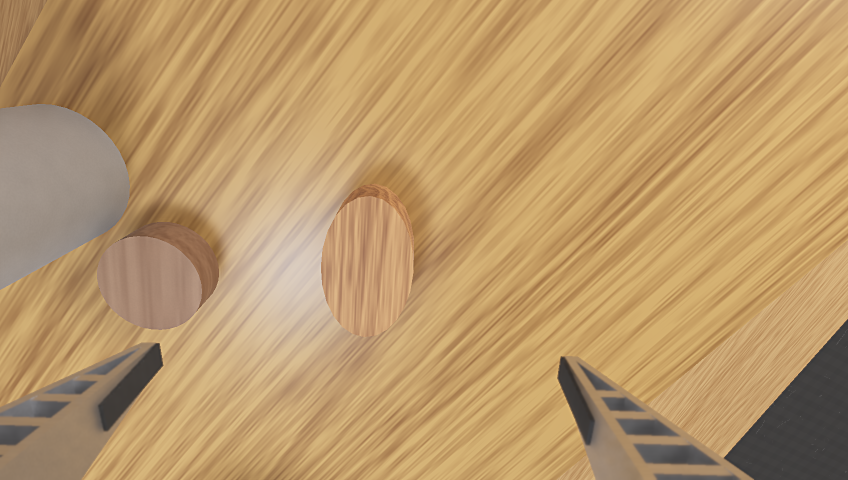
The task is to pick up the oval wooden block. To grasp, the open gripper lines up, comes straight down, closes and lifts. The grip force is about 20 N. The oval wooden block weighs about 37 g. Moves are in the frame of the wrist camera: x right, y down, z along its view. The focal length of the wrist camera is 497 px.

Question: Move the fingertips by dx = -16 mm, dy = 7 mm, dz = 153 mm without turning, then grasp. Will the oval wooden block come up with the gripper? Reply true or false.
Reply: true
